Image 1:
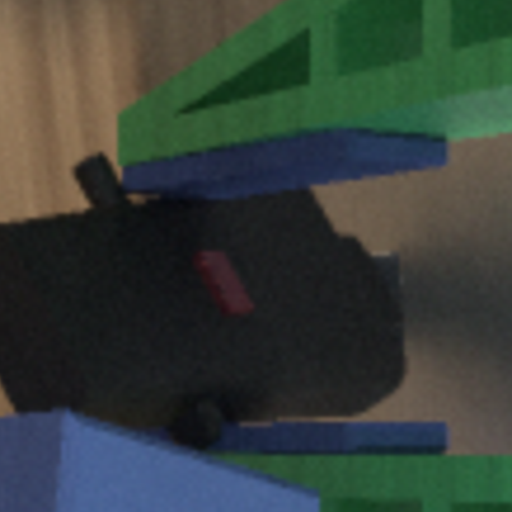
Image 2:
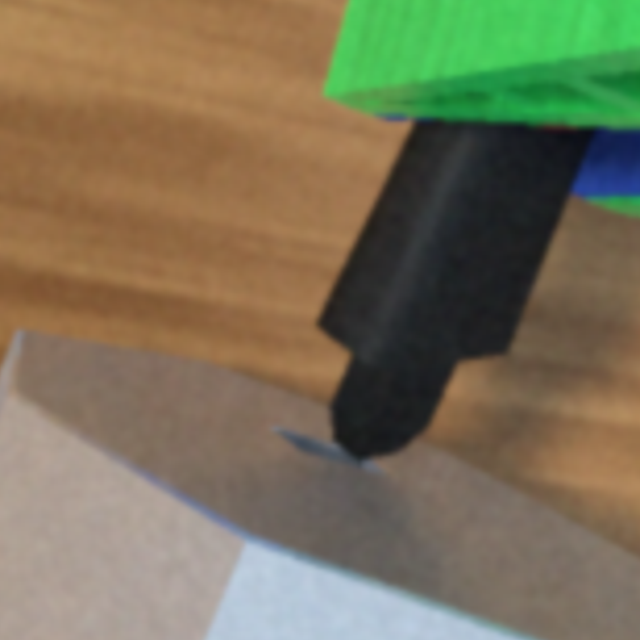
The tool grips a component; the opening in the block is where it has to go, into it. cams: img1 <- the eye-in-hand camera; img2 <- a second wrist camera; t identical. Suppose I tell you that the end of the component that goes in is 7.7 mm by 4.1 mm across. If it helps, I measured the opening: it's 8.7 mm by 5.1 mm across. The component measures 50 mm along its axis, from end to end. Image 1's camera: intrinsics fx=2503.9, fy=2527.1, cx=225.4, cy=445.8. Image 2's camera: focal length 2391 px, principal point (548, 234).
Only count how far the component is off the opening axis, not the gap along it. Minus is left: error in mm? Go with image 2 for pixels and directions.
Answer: 2 mm
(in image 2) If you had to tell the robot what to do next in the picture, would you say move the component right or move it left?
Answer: I'd say move it left.
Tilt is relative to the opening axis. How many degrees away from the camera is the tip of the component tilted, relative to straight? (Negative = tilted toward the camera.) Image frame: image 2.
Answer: 13°
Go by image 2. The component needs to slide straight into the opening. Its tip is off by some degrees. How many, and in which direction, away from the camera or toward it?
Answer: 13 degrees, away from the camera.
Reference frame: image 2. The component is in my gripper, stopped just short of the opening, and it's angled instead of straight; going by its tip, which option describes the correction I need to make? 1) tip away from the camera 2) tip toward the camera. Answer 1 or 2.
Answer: 2
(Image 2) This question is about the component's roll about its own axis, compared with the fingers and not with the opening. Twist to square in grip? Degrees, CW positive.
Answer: +30°
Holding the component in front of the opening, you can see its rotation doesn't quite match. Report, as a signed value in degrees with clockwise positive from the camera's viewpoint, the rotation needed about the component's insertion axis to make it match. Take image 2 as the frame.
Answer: +26 degrees
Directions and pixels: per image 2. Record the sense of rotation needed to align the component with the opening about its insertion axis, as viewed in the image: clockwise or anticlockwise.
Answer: clockwise
